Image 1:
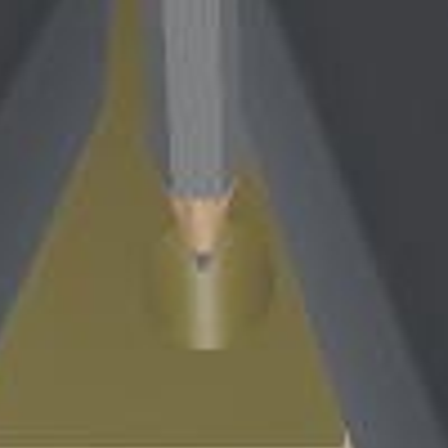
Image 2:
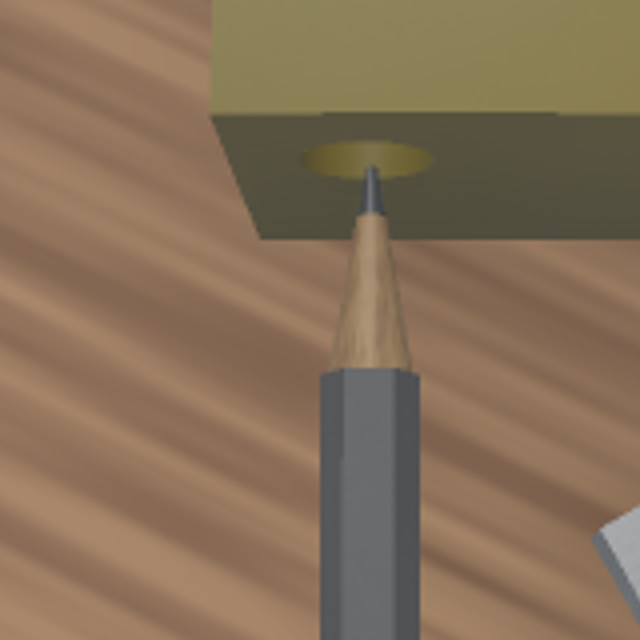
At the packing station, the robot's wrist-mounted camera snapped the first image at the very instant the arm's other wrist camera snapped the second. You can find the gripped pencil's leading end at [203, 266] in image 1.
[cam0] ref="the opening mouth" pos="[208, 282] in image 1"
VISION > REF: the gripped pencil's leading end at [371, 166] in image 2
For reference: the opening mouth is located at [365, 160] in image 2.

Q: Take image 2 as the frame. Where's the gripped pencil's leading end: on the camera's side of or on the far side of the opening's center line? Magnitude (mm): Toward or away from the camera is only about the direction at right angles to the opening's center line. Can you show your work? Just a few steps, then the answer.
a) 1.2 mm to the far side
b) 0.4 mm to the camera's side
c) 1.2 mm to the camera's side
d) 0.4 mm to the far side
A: Image 2: leading end at [371, 166], opening at [365, 160]
Image 1: leading end at [203, 266], opening at [208, 282]
Let g be the gap along the axis, d the offset away from image 2's camera, and s the offset to the right in image 2
s ≈ 0.5 mm
In image 2 it looks 0.5 mm out along the axis: 0.96 g + 0.27 d = 0.5
In image 1 it looks 1.2 mm out along the axis: 0.45 g + 0.89 d + 0.08 s = 1.2
Solving: g = 0.2 mm, d = 1.2 mm
Final answer: a
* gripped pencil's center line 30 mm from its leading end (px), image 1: [195, 47]
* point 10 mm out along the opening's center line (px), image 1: [205, 215]
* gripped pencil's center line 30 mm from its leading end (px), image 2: [369, 568]
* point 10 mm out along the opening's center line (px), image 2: [364, 292]
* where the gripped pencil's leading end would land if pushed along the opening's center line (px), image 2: [371, 164]
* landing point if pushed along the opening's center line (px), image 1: [203, 267]

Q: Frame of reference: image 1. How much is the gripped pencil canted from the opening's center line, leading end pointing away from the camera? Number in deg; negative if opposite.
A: 0

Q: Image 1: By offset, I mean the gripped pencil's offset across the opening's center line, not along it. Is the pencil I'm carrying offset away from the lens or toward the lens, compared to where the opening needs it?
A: It's offset away from the lens.

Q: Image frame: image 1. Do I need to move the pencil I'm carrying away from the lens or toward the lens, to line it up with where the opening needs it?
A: I need to move it toward the lens.
